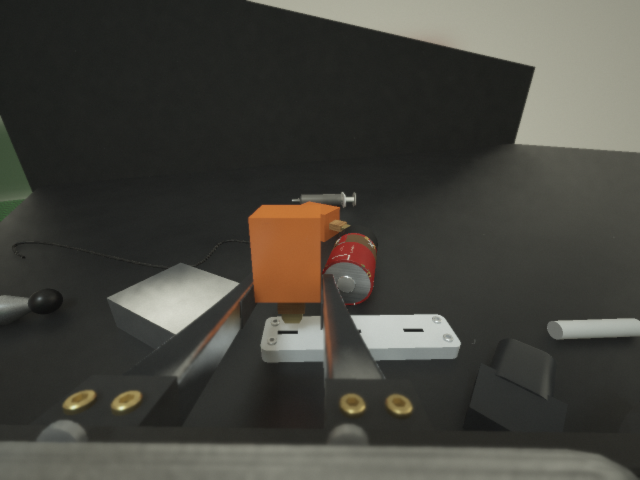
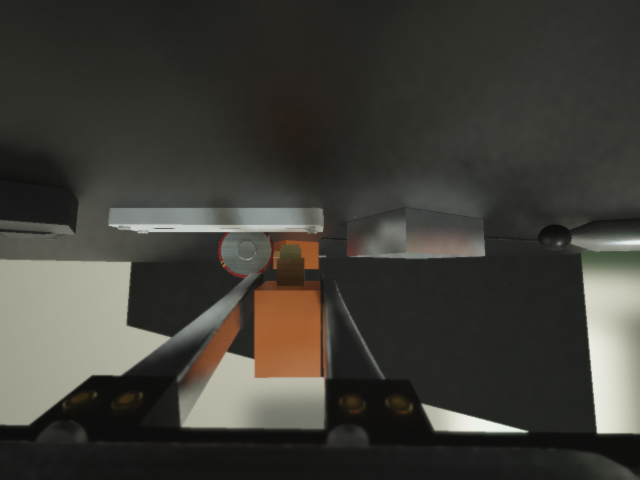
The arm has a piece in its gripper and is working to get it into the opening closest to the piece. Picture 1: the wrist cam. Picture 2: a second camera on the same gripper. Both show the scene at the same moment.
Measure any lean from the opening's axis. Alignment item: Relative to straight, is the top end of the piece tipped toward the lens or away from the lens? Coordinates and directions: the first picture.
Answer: The top end is tipped 6.0° away from the lens.
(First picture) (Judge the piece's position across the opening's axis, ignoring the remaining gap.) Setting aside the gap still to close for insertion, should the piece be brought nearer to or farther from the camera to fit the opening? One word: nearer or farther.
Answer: farther
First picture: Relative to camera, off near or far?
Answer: Near
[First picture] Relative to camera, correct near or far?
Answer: Far
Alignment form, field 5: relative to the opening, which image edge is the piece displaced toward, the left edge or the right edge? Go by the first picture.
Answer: Right edge
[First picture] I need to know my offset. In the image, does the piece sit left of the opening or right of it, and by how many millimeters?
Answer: Right of it, 3 mm
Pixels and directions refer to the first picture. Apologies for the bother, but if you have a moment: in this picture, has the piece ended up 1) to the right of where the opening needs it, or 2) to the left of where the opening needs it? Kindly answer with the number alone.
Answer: 1
